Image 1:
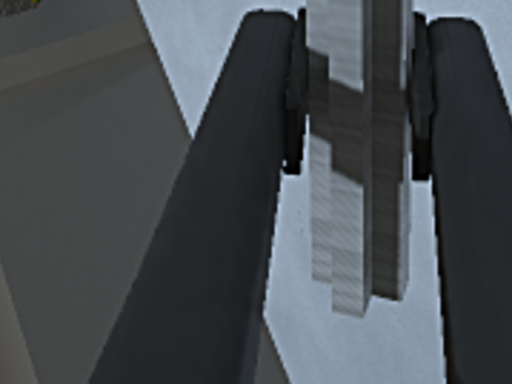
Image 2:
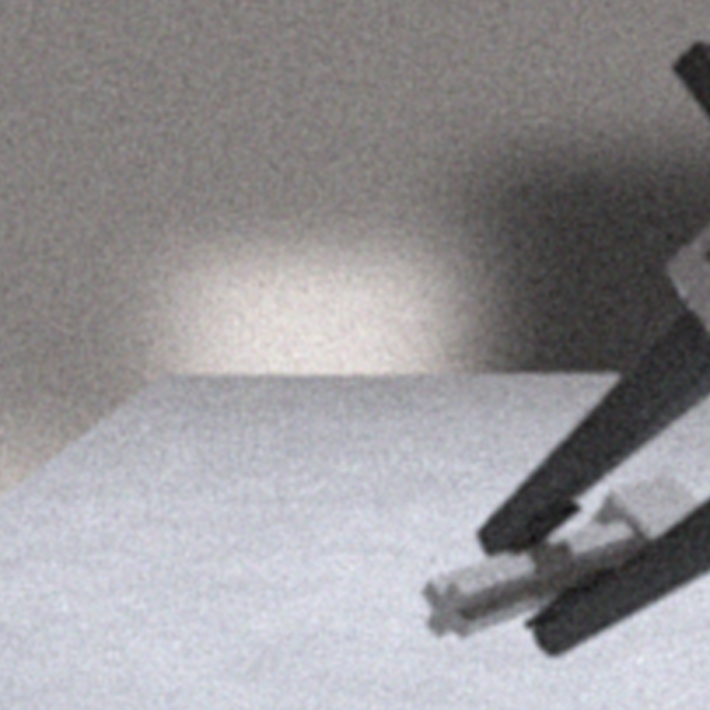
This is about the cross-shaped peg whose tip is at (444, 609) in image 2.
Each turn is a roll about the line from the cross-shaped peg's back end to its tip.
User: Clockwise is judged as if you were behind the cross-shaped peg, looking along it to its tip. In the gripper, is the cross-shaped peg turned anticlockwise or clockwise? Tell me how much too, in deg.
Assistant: Clockwise, 15°
